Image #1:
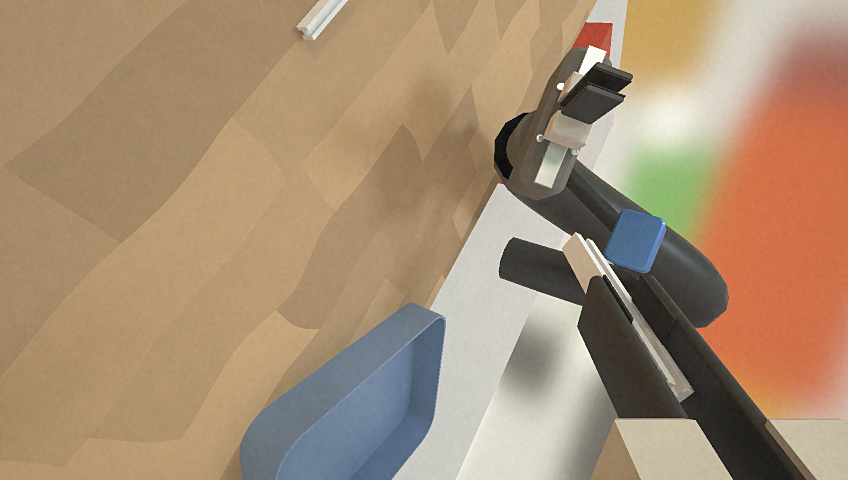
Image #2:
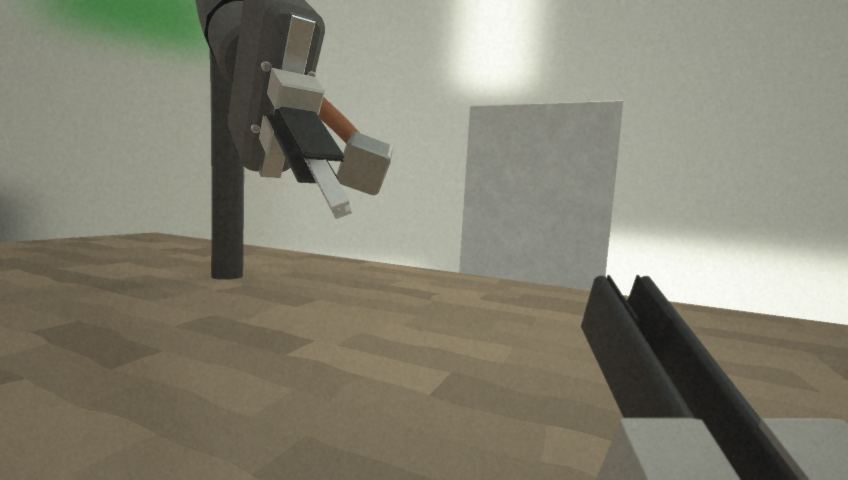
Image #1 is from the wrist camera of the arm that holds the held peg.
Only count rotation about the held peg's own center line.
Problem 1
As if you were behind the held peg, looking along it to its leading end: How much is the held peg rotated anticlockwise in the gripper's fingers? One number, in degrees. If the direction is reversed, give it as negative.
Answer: -27
